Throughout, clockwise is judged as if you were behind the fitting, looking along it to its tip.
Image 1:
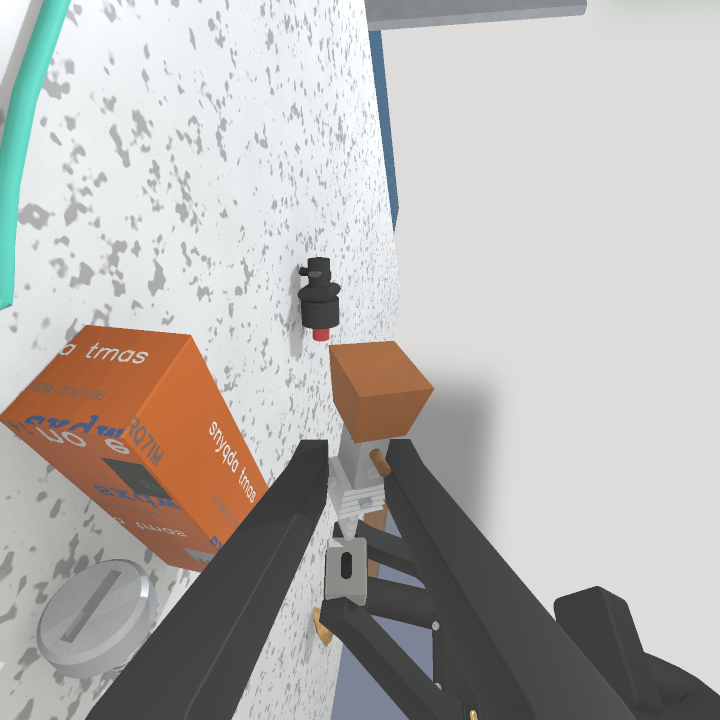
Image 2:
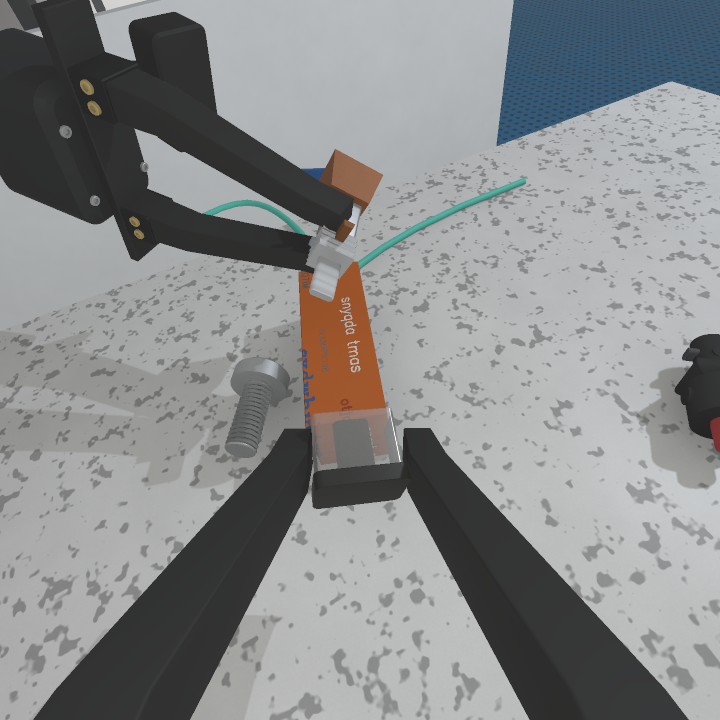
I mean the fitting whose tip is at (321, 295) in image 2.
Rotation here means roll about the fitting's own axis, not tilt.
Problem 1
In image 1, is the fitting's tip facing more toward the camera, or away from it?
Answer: away
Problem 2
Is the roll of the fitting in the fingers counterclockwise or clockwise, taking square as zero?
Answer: counterclockwise
